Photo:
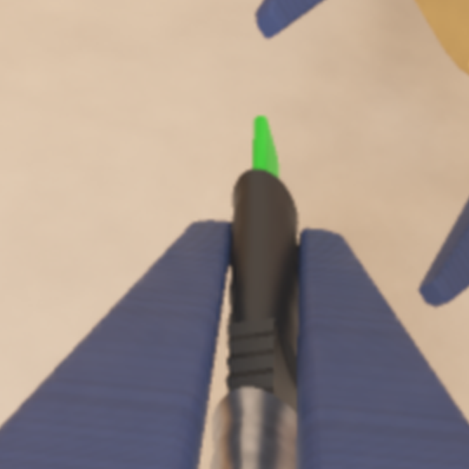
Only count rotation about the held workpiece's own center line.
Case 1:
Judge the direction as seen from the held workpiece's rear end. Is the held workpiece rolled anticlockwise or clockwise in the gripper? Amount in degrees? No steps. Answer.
Anticlockwise, 16 degrees

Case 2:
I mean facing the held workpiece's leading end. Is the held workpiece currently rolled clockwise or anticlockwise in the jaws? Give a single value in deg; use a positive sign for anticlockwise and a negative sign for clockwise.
-16

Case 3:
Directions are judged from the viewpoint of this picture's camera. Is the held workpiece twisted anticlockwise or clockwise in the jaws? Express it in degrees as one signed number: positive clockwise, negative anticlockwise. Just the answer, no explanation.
-16

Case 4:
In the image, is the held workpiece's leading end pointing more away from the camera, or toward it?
Away
